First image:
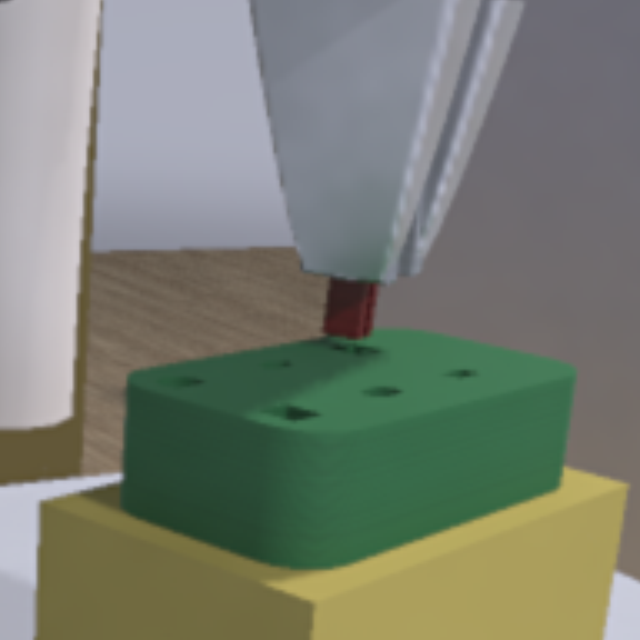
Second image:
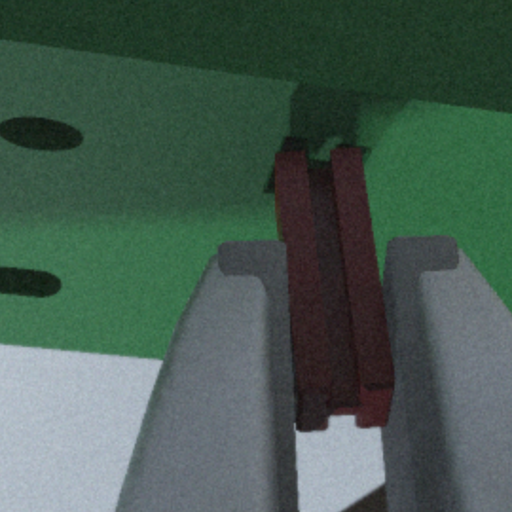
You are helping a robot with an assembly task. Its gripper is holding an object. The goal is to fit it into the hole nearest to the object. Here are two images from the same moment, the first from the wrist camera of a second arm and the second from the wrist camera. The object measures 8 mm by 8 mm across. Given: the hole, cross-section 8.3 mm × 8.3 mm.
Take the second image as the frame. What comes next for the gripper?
Tilt the object's back end 2.3° left, pivoting on its tip. Roll it 14.0° clockwise, as seen from its back end. Shift the object 2.6 mm to the far side. Then push it straight in.
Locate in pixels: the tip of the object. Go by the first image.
[346, 336]
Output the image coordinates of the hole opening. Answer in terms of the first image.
[357, 348]
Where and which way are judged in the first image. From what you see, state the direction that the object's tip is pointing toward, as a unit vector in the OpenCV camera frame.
[-0.12, 0.95, 0.28]
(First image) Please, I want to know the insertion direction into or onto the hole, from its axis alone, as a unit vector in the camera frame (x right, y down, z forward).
[-0.07, 0.95, 0.31]
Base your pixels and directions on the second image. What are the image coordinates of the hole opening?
[316, 170]
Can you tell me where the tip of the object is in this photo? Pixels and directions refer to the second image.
[315, 172]
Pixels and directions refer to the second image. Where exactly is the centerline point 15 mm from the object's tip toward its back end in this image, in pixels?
[332, 305]
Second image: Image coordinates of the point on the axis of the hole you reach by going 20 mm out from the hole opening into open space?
[328, 344]
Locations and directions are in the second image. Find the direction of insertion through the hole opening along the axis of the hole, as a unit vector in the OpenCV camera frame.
[-0.02, -0.81, 0.59]
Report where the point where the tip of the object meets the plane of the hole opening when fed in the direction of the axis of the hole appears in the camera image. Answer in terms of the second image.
[314, 153]
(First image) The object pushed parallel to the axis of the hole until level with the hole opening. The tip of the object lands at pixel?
[345, 347]
